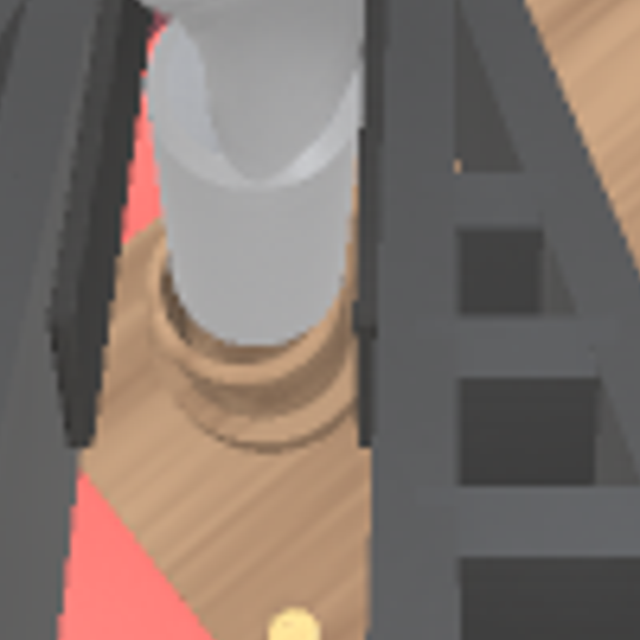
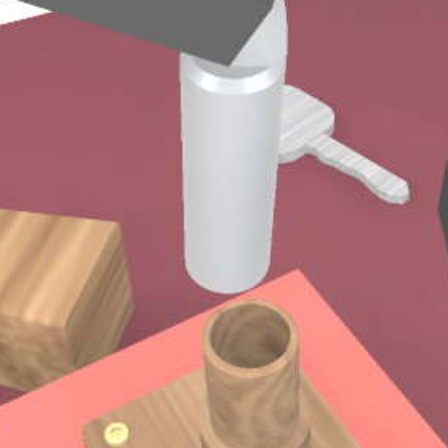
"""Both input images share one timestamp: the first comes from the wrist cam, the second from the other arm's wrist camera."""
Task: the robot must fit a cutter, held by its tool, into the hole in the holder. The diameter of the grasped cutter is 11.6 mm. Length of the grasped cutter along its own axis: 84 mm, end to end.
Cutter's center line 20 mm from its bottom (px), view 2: (230, 164)
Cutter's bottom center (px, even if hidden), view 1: (258, 265)

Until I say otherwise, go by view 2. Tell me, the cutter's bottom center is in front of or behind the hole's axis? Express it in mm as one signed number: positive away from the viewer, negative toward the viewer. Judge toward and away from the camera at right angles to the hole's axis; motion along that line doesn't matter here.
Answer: -2

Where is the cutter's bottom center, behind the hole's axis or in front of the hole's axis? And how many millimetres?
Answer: 2 mm in front
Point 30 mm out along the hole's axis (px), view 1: (205, 199)
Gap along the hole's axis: 19 mm

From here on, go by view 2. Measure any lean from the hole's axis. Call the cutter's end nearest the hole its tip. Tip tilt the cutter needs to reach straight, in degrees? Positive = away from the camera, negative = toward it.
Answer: -5°
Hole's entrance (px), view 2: (250, 335)
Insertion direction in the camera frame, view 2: [0.04, 0.71, 0.70]
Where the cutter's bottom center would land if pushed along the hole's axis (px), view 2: (233, 346)
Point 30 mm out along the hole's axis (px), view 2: (242, 194)
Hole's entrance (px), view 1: (243, 282)

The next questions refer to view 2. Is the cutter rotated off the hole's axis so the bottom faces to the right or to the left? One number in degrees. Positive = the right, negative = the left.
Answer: -4
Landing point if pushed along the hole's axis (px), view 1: (276, 310)
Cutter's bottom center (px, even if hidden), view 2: (227, 264)

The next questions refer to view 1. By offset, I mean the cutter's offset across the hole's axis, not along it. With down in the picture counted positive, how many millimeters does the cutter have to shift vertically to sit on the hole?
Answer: -2 mm

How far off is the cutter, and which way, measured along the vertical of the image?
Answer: 2 mm toward the bottom
